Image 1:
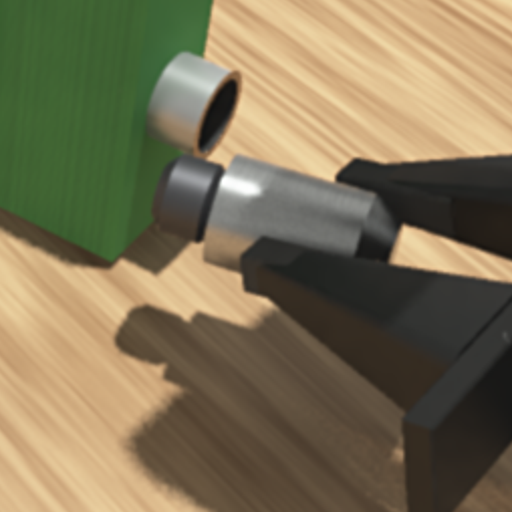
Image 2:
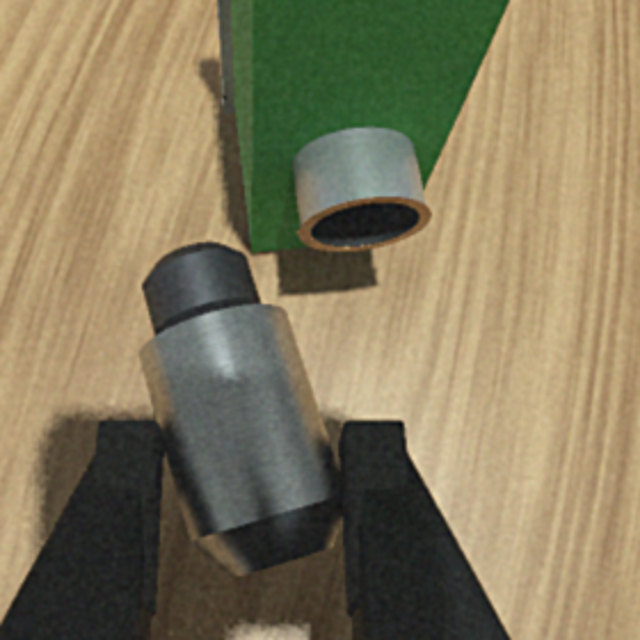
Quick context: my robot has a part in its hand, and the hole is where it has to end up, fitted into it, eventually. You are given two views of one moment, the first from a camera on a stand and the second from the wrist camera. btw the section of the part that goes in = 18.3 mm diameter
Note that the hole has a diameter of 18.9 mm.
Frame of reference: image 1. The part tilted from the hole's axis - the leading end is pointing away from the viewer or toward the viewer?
toward
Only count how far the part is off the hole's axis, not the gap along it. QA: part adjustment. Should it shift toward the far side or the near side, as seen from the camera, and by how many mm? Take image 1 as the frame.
Far side, 22.1 mm
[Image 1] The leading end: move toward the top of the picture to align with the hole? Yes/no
yes
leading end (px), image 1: (161, 189)
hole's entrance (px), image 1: (217, 116)
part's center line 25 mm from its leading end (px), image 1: (270, 223)
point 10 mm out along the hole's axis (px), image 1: (256, 132)
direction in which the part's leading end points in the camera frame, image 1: [-0.91, -0.29, 0.30]
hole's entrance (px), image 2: (365, 225)
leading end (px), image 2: (190, 259)
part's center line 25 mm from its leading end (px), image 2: (232, 400)
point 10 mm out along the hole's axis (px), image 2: (374, 281)
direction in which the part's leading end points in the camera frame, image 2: [-0.29, -0.91, 0.28]
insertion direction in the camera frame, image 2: [-0.11, -0.95, 0.28]
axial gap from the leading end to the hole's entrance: 2.4 mm
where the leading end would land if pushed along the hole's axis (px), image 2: (189, 246)
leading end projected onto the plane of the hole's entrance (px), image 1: (152, 184)
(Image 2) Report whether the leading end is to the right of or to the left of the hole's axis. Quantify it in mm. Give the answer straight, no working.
left, 30.0 mm
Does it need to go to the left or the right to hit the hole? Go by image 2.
right
